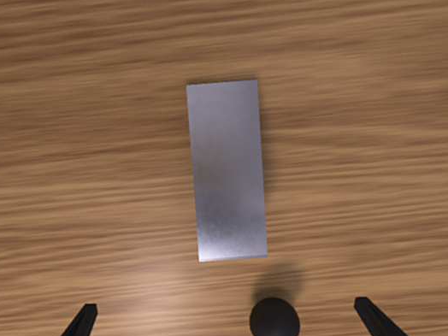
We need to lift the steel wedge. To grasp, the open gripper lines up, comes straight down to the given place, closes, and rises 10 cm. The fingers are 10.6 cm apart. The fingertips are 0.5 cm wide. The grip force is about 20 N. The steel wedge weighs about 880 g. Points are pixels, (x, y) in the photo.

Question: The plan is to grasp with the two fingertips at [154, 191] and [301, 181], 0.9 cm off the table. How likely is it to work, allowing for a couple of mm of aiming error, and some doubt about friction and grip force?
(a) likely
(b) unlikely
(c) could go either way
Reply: a
